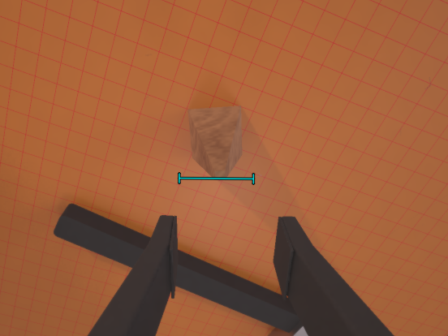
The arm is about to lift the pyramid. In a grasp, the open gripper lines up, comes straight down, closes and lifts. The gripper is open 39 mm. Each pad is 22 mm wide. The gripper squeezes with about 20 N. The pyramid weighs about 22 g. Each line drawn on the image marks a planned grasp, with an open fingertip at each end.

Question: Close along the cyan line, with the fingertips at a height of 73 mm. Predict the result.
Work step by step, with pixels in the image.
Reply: Open fingertips: (179, 178) and (253, 178)
Way in: clear.
Between the pads: nothing. They close 4 mm short of it.
Answer: The fingers miss it, and close on air.
